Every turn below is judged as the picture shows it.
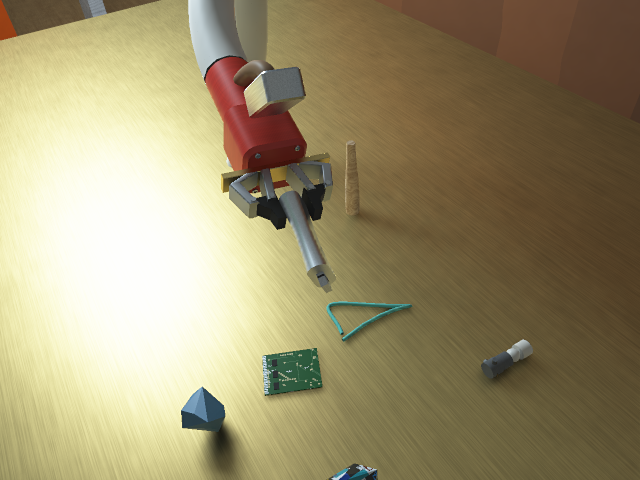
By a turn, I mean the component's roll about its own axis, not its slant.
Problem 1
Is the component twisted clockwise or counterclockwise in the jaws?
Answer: counterclockwise
